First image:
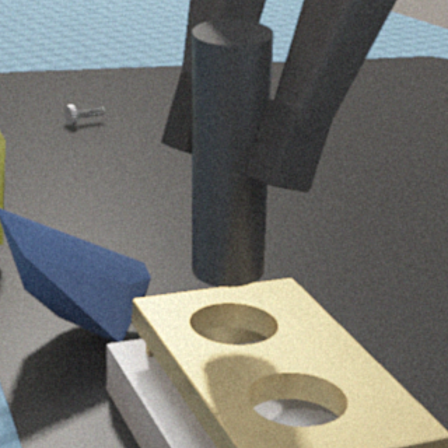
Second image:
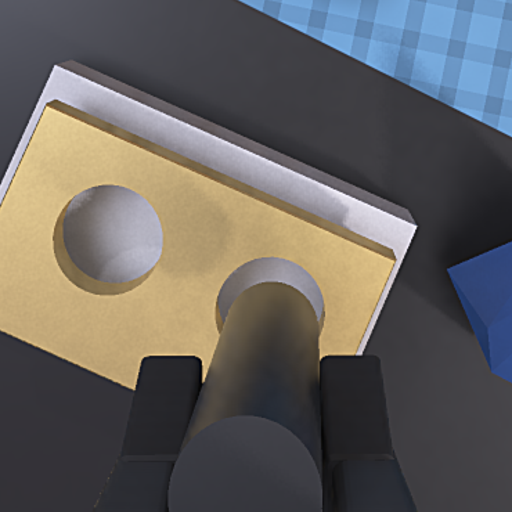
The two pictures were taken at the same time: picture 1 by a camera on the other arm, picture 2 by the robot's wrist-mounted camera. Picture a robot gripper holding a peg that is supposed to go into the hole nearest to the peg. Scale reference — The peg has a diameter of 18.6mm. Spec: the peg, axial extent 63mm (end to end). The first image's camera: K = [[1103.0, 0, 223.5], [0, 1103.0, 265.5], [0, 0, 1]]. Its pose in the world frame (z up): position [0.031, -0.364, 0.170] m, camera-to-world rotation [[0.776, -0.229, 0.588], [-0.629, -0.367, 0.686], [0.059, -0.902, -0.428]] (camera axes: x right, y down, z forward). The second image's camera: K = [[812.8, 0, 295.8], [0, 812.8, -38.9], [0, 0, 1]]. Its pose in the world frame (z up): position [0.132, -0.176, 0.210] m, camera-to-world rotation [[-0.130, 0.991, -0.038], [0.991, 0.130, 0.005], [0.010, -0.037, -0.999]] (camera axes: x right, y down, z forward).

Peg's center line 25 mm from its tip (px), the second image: x=264, y=378
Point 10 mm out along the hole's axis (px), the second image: x=268, y=331
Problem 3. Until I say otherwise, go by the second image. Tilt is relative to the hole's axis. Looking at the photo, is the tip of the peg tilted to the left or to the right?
To the right.
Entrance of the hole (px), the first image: x=233, y=323
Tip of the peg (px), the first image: x=228, y=269
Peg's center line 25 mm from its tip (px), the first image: x=229, y=181
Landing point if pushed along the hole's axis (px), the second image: x=273, y=298
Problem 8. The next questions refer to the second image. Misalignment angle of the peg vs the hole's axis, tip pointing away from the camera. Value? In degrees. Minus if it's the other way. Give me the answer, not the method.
5
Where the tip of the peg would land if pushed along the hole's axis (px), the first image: x=224, y=325
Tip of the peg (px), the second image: x=271, y=330
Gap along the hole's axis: 16.6 mm
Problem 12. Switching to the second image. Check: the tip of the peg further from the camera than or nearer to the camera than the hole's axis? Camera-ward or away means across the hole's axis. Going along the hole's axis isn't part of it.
Nearer
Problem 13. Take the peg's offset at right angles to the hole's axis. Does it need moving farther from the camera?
Yes.
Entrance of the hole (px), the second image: x=270, y=312
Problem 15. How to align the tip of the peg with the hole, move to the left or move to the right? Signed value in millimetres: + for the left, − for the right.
0.6
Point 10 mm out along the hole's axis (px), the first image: x=236, y=289
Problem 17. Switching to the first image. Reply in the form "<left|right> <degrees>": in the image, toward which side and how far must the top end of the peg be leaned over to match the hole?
right 2
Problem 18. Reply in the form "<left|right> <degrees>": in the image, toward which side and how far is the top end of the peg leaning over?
left 2
